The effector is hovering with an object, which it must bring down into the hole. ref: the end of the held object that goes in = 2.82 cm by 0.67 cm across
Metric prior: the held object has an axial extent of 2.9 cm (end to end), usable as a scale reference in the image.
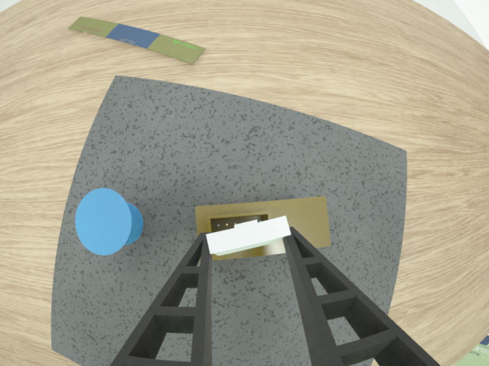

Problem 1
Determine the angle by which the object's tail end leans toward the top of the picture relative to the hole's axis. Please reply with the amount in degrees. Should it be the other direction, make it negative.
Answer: 8
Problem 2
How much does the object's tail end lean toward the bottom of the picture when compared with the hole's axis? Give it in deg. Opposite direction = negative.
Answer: -8
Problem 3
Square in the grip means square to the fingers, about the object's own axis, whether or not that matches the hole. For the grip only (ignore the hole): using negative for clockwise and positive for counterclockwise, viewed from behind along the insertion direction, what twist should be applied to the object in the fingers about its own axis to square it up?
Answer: -10°
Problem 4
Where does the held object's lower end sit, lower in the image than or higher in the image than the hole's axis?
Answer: Lower
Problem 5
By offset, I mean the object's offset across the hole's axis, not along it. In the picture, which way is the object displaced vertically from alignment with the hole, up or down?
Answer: Down
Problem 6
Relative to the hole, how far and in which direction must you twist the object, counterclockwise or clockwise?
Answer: Twist it 8° clockwise.
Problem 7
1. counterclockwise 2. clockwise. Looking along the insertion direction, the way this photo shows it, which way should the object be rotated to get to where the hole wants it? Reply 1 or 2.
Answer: 2
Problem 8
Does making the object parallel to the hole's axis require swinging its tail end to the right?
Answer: Yes
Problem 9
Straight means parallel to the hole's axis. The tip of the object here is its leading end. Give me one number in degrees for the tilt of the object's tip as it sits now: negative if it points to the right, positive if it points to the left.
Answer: -5°
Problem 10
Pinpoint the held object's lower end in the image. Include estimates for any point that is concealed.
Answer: [245, 242]
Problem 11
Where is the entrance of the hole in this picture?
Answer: [240, 223]
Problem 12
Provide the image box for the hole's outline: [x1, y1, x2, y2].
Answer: [210, 213, 269, 232]
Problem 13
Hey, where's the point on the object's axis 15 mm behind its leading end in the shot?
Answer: [247, 239]
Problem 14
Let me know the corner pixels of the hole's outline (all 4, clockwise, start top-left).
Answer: [210, 218], [267, 213], [269, 227], [211, 232]
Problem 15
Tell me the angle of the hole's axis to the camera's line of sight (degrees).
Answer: 6
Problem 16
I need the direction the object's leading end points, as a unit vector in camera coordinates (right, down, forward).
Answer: [-0.03, 0.34, 0.94]
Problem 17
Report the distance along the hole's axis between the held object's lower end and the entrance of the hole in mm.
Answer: Hard to tell when looking along the axis: about 0 to 7 mm. A side view would settle it.
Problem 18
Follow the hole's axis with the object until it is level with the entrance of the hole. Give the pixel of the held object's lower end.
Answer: [245, 242]
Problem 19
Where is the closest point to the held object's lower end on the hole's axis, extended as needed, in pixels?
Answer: [240, 223]
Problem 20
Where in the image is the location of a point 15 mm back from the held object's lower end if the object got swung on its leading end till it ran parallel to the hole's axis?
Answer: [250, 244]
